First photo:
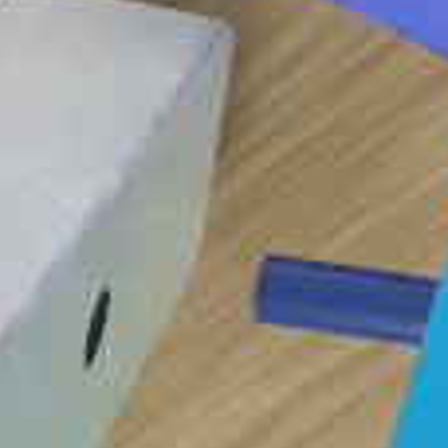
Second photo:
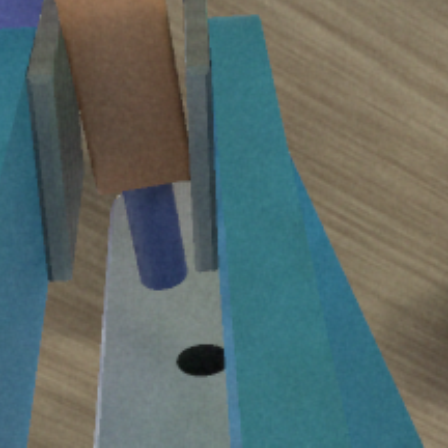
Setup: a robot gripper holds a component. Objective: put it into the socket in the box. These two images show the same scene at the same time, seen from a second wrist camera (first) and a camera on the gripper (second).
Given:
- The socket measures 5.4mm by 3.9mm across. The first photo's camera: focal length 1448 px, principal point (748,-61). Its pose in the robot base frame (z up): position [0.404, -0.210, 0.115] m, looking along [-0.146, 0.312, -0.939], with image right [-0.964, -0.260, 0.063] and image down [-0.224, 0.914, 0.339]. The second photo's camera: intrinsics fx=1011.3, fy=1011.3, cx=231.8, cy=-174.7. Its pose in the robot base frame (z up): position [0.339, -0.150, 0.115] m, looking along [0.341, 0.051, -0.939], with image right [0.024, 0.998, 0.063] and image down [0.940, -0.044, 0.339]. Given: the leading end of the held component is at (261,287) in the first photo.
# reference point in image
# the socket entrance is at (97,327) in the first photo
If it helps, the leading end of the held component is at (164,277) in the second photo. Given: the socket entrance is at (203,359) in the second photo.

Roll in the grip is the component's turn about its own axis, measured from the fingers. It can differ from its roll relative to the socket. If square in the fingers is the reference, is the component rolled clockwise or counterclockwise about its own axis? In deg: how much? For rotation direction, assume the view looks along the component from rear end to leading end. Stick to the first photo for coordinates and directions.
Counterclockwise, 3°

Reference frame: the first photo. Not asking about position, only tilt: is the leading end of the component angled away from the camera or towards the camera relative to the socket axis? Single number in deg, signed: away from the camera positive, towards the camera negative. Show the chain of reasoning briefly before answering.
If it were straight, the component would be seen about 83° from end-on
It's seen about 77° from end-on
Its rear end leans 83 - 77 = 6° towards the camera, so its leading end points away from the camera
Final answer: 6
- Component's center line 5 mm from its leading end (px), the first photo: (342,299)
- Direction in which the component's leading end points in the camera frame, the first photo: [-0.99, -0.16, -0.05]
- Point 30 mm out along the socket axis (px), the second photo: (192,106)
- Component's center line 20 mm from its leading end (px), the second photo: (134,117)
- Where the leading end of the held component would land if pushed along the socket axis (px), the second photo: (168,345)
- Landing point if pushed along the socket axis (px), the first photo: (116,260)

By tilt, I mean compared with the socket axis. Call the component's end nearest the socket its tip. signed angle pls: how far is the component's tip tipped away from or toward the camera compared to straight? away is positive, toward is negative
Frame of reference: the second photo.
+4°

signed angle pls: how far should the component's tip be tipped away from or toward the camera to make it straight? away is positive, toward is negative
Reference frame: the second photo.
-4°
